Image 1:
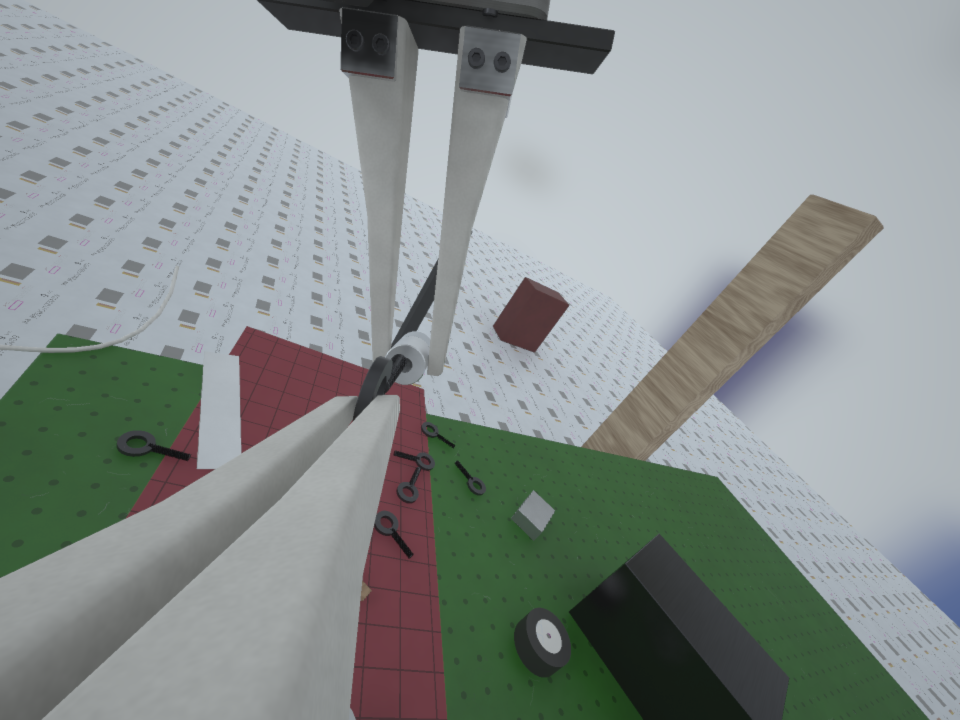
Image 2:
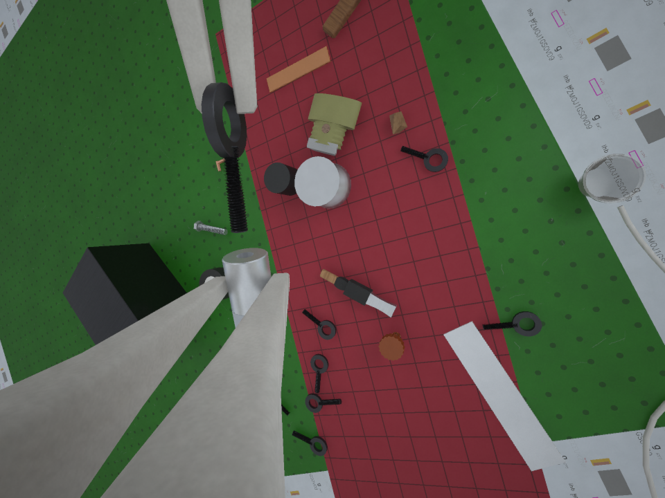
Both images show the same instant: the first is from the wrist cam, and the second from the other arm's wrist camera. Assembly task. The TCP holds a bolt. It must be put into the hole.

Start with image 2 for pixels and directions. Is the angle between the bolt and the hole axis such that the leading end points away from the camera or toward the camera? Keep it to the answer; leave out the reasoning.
Toward
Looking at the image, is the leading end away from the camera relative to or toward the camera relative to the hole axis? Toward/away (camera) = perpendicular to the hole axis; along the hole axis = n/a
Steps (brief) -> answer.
Image 2: leading end at (239, 231), hole at (245, 255)
Image 1: leading end at (399, 361), hole at (404, 365)
Let g be the gap along the axis, d the offset away from image 2's camera, and s the offset to the right in image 2
s ≈ -0.5 mm
In image 2 it looks 8.6 mm out along the axis: 0.95 g + 0.32 d = 8.6
In image 1 it looks -2.3 mm across the axis (right is positive): 0.7 d - 0.72 s = -2.3
Solving: g = 10.3 mm, d = -3.8 mm
Final answer: Toward
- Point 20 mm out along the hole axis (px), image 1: (395, 378)
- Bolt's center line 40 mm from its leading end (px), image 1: (368, 399)
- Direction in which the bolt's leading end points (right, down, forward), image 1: [0.04, -0.24, 0.97]
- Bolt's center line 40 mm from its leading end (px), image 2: (225, 106)
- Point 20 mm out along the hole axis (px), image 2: (236, 202)
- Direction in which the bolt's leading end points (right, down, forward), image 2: [0.03, 0.96, 0.27]
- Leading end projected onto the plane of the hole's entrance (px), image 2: (244, 258)
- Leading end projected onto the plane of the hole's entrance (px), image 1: (403, 355)
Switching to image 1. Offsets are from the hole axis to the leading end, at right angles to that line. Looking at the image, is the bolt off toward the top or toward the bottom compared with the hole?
It's off toward the top of the image.
